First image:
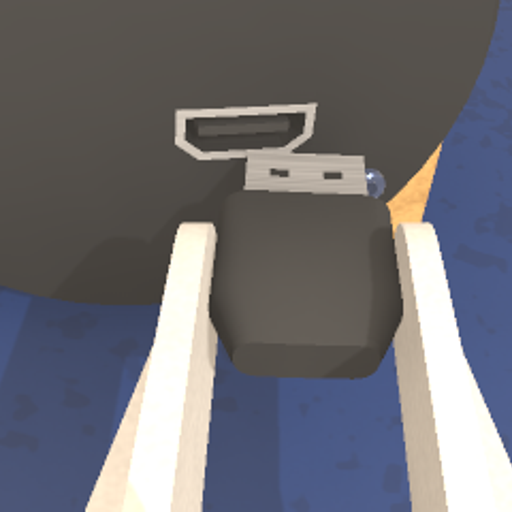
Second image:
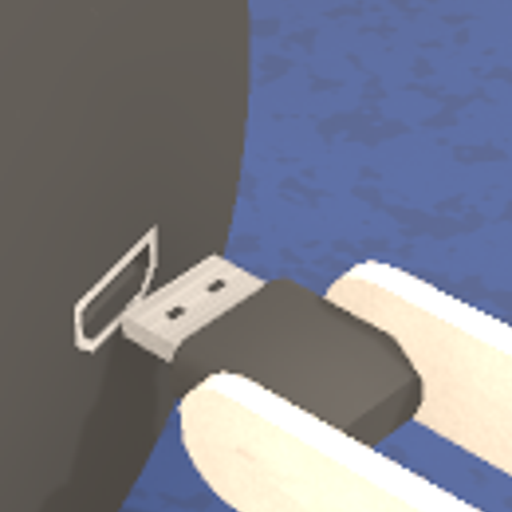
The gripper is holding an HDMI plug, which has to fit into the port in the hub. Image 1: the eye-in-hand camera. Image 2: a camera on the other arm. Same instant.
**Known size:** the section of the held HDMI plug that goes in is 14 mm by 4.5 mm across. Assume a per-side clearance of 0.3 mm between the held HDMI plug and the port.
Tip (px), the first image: (304, 166)
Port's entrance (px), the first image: (245, 132)
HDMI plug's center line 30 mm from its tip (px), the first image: (306, 361)
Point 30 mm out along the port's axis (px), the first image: (318, 321)
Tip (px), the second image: (167, 300)
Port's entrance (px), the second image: (116, 295)
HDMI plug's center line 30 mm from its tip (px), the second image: (380, 421)
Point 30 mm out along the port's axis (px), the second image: (377, 377)
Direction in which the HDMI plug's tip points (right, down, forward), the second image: [-0.74, -0.50, 0.44]
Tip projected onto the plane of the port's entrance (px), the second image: (151, 295)
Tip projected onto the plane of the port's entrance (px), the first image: (300, 157)
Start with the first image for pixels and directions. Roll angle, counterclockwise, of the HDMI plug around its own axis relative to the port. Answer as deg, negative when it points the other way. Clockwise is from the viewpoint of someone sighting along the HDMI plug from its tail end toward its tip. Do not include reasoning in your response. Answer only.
3
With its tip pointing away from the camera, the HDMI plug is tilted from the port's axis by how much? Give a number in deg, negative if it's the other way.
6
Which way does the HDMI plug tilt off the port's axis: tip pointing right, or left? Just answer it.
Right
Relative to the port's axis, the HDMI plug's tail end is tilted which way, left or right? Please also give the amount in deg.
Left, 15°
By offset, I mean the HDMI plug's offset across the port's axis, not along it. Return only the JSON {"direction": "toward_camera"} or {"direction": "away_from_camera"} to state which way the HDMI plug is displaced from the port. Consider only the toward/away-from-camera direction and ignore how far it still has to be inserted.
{"direction": "away_from_camera"}
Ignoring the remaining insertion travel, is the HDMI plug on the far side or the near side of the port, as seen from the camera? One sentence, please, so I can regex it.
It is on the far side.
